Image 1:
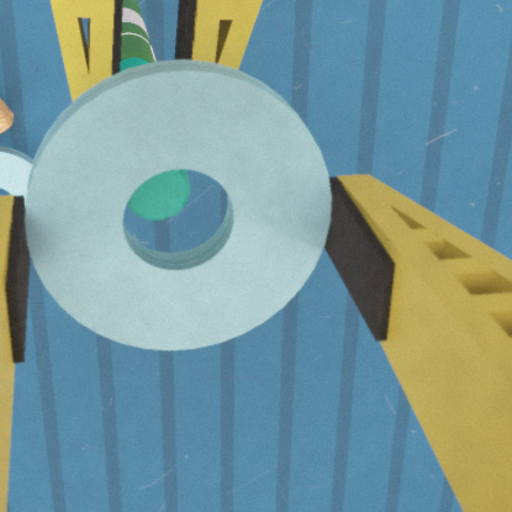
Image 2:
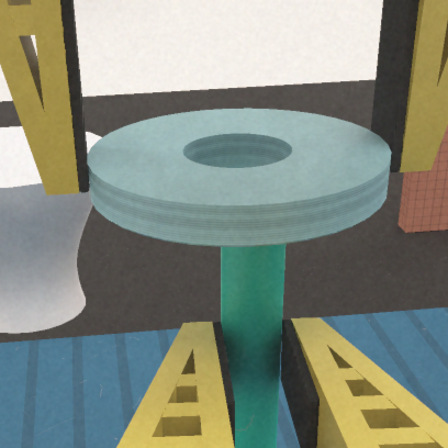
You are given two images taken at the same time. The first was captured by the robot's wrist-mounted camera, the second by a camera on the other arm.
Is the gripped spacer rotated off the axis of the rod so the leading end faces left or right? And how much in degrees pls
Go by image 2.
0°
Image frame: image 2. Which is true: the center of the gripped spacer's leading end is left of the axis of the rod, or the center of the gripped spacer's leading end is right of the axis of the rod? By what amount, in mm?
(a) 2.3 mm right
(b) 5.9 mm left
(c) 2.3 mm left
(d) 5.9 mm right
c
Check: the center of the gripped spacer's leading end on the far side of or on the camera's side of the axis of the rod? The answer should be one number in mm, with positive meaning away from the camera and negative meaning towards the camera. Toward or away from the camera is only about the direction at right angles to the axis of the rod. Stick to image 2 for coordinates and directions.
1.1
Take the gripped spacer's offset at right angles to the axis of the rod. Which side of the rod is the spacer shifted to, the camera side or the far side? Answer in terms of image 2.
The far side, 1.1 mm.
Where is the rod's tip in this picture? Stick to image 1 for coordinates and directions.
(157, 191)
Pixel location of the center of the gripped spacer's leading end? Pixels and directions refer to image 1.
(174, 204)
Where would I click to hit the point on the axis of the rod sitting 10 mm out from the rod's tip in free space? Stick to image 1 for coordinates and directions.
(164, 223)
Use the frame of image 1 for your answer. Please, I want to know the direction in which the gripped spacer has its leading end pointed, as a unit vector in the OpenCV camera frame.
[-0.03, -0.47, 0.88]
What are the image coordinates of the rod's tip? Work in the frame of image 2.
(254, 199)
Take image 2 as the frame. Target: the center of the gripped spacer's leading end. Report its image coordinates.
(236, 187)
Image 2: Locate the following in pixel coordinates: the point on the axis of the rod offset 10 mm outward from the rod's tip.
(255, 124)
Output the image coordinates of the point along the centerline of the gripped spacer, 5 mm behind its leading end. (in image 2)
(237, 150)
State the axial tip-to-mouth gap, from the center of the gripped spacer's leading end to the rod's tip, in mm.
1.3 mm
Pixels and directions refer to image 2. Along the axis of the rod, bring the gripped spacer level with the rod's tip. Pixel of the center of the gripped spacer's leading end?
(236, 197)
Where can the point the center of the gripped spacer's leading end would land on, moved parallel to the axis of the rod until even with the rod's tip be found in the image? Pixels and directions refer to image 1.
(173, 200)
